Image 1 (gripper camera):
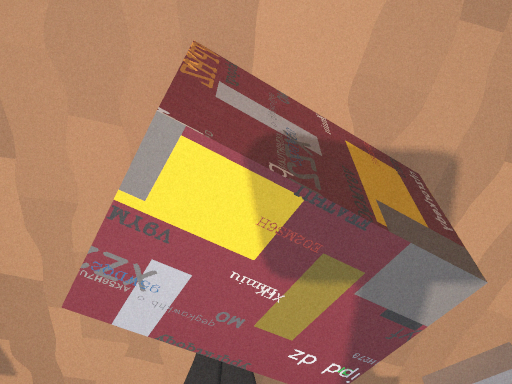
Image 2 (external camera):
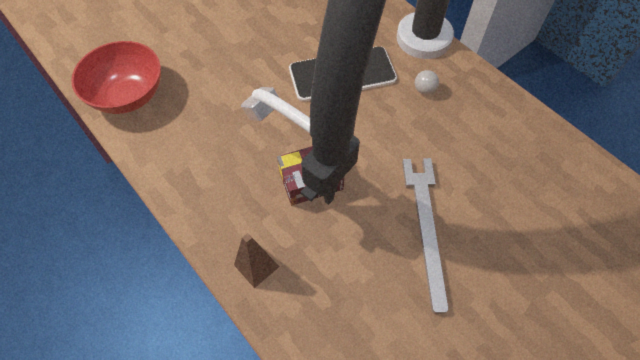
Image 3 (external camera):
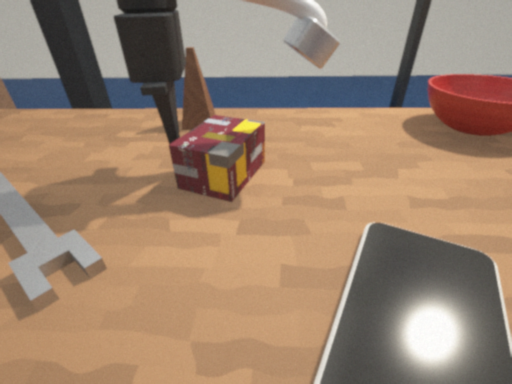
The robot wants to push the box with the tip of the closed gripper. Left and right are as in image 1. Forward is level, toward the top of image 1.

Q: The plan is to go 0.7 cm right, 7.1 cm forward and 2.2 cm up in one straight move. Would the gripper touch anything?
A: Yes
